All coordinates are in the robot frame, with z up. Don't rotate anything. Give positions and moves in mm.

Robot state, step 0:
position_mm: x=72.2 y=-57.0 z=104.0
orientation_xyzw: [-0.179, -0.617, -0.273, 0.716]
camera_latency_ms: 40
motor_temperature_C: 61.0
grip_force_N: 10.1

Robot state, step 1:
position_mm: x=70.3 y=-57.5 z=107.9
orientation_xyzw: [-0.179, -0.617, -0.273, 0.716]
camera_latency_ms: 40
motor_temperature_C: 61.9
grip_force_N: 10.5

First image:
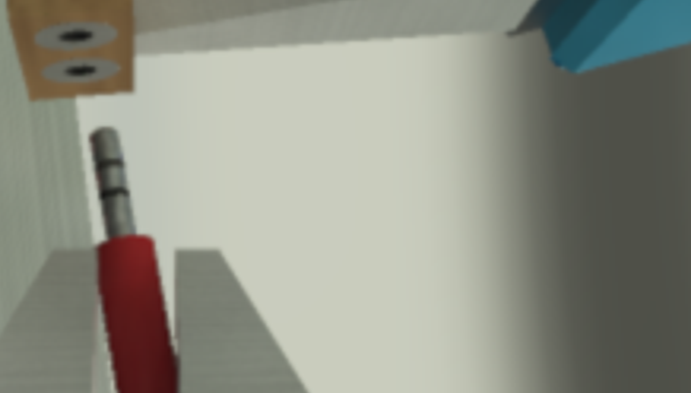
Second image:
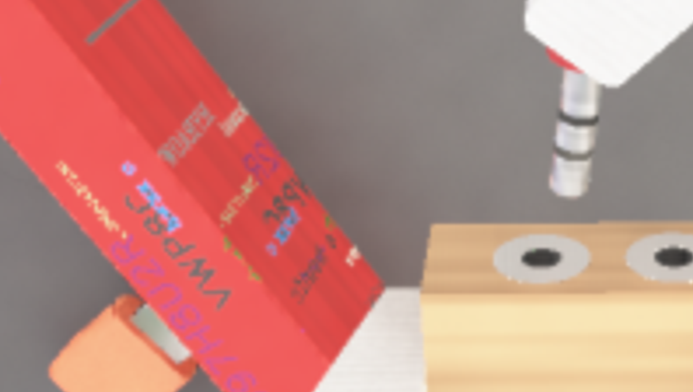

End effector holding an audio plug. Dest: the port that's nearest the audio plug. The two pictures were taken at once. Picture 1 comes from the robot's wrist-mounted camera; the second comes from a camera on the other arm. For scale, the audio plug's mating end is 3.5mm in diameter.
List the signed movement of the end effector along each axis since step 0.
x=-1.9 y=-0.5 z=3.9
